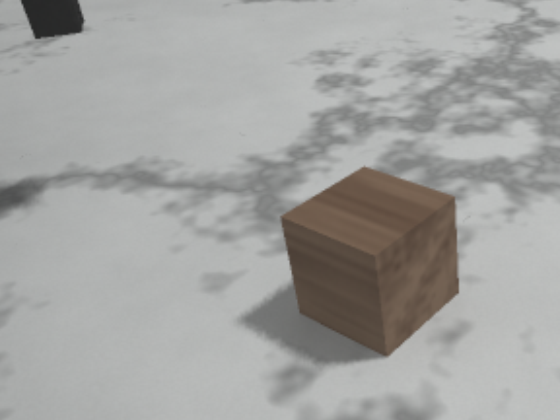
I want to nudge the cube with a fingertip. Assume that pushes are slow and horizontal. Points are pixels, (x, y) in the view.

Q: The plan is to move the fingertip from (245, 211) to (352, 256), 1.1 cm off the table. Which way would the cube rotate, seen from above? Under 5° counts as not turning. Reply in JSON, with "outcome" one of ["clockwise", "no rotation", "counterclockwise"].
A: {"outcome": "no rotation"}
